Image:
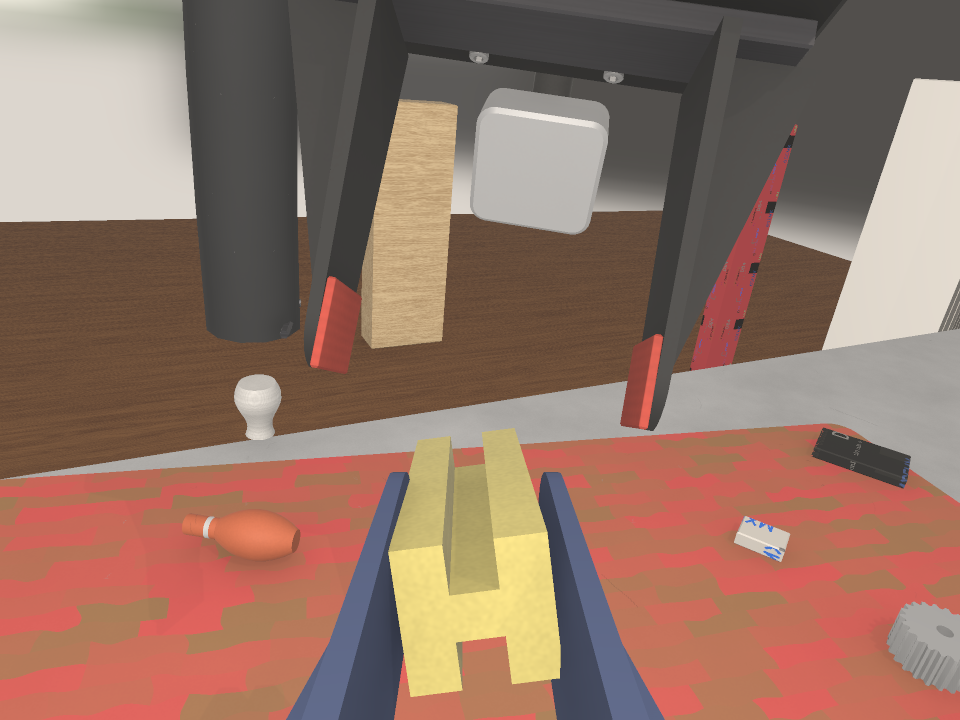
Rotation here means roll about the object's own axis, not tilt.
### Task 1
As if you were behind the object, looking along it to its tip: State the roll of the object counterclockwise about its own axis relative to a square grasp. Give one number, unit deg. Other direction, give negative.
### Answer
+7
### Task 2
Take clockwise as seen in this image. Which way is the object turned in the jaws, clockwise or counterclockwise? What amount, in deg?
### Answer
counterclockwise, 7 deg
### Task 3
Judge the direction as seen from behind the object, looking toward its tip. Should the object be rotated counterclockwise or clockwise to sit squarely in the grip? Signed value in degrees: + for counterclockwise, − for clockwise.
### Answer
-7
